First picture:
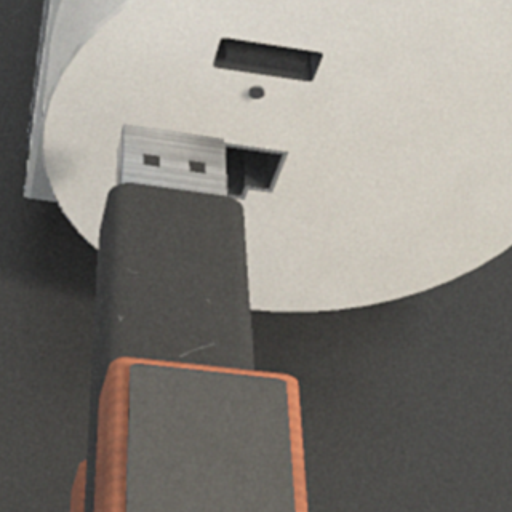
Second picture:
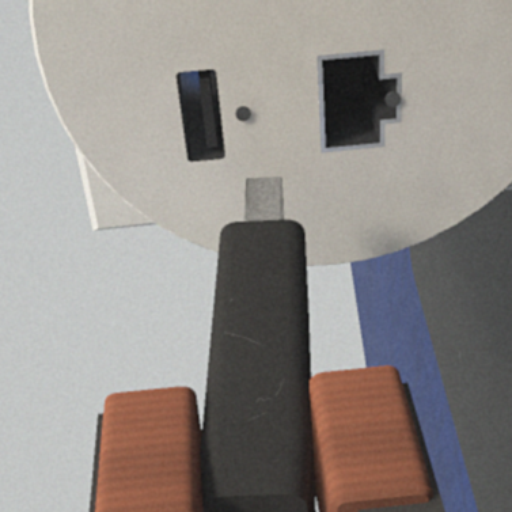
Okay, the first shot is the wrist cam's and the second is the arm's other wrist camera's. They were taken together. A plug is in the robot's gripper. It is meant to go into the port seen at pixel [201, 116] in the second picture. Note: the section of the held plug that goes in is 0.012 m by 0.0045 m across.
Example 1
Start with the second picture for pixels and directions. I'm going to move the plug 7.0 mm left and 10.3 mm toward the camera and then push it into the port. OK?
No. Swing the plug's back end 5 degrees right, pivoting on its tip. Then make that move, and slide it straight in.
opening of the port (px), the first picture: (267, 60)
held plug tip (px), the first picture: (170, 143)
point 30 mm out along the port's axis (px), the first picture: (278, 262)
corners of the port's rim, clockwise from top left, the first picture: (220, 36), (324, 52), (312, 82), (211, 67)
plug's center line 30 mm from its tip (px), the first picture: (171, 348)
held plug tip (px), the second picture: (267, 217)
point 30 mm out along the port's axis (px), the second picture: (208, 245)
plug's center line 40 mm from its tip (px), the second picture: (261, 440)
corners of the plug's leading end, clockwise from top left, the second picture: (245, 177), (282, 175), (287, 256), (252, 257)
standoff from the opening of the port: 9.2 mm
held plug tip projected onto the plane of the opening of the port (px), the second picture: (261, 182)
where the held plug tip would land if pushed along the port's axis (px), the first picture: (171, 88)
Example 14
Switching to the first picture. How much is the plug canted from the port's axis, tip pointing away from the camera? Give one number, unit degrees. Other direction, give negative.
5
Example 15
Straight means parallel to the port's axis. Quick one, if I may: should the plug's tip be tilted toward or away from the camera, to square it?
Toward
